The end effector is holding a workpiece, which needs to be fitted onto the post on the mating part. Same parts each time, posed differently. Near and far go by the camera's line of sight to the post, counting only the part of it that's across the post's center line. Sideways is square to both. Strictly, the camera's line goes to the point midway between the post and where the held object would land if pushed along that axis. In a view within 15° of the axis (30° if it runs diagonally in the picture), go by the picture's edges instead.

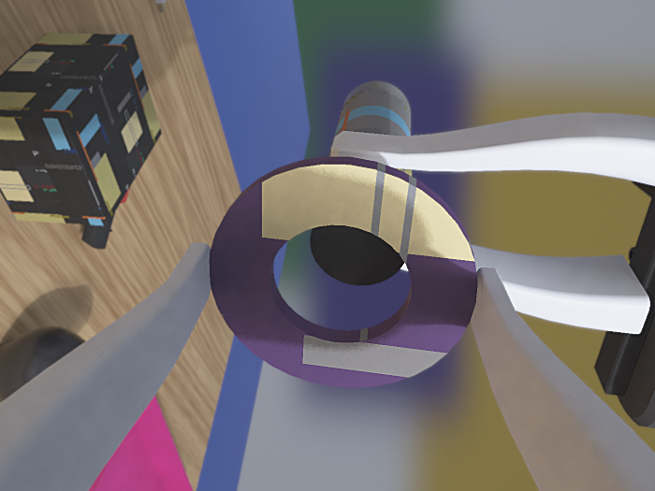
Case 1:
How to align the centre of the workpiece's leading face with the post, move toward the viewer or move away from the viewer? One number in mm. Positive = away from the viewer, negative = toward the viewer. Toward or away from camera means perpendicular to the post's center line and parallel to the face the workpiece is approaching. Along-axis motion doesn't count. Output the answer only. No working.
-1.5
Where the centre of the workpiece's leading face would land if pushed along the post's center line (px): (346, 248)

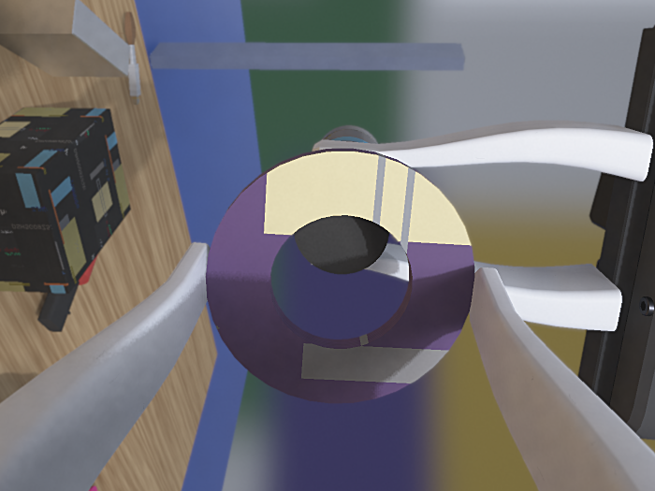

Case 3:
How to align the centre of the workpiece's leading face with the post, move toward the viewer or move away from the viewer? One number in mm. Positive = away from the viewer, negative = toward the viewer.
-6.2
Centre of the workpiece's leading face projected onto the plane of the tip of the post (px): (342, 253)

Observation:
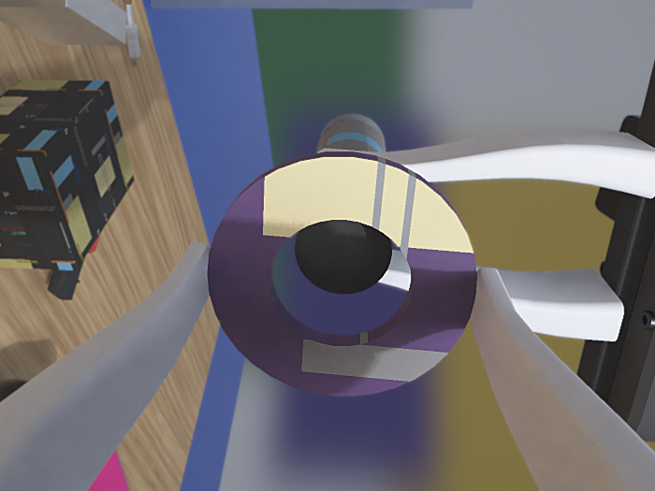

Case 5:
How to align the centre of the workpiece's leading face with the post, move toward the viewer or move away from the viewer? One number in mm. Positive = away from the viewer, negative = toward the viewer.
0.0
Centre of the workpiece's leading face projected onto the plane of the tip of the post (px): (343, 251)

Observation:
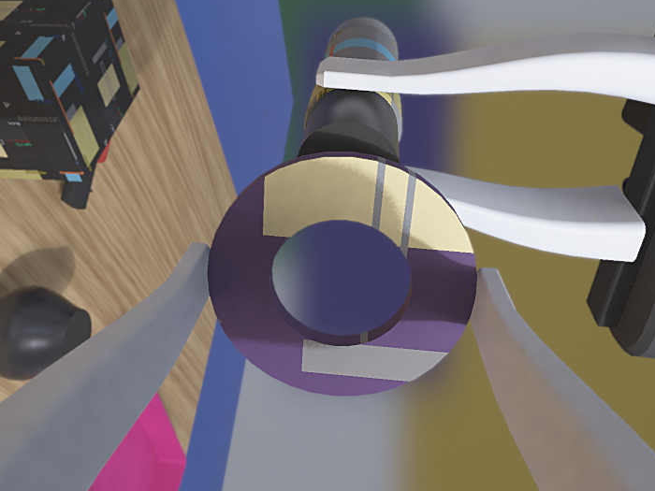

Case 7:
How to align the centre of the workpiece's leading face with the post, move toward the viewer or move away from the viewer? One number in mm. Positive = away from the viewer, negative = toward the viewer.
-19.2
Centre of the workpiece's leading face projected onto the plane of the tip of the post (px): (344, 240)

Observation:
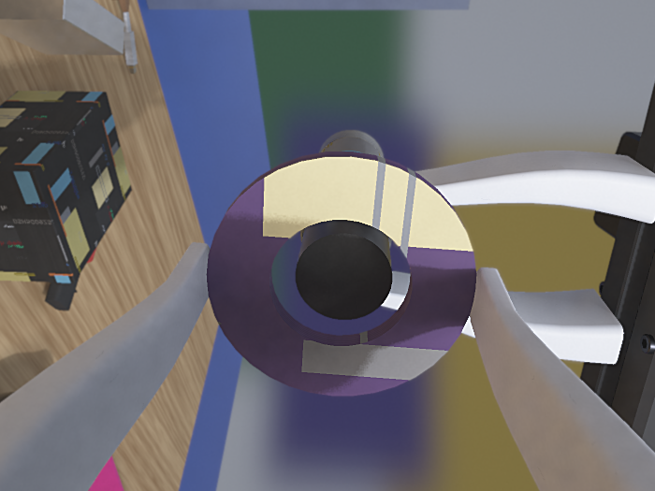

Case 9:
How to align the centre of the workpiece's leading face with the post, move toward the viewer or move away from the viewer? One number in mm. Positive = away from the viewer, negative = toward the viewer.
5.9
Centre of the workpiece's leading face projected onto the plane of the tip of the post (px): (342, 255)

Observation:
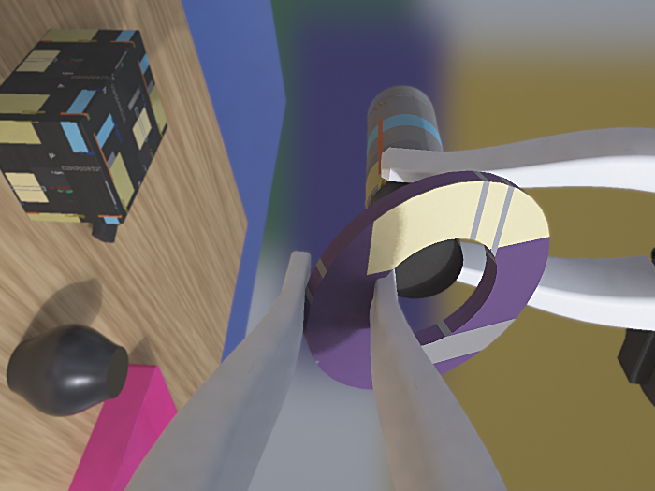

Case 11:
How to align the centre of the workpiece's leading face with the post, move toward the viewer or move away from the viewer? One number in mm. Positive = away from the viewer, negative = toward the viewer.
6.3
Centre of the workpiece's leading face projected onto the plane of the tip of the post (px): (420, 240)

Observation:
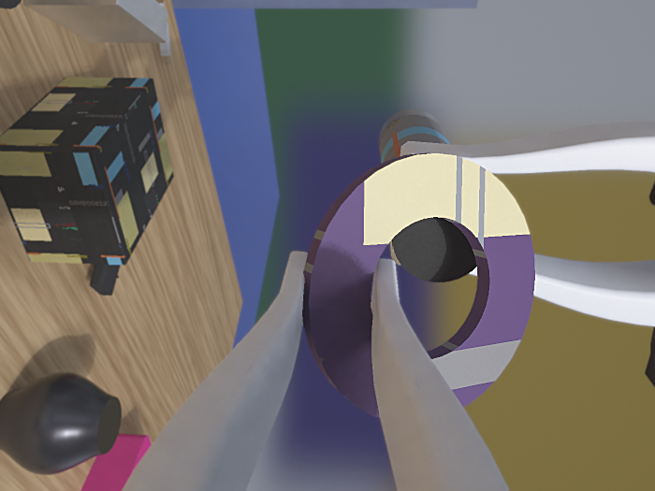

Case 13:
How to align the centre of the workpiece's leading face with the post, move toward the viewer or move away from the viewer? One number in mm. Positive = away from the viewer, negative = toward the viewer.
-0.7
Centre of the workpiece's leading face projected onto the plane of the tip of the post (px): (415, 248)

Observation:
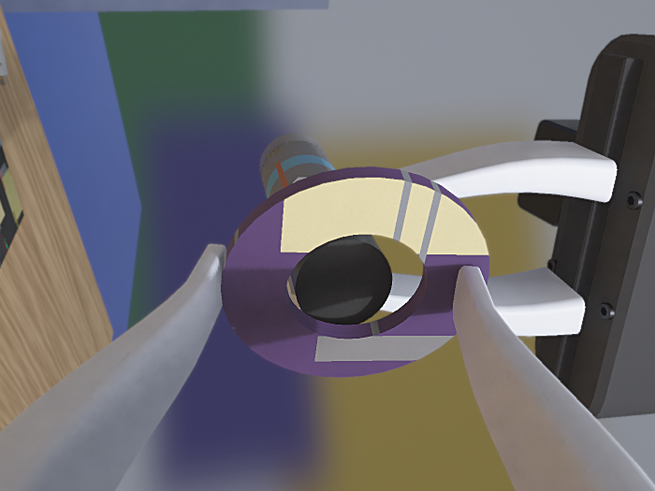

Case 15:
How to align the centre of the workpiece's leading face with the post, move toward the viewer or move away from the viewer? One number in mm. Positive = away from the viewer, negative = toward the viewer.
5.6
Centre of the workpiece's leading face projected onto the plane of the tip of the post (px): (347, 260)
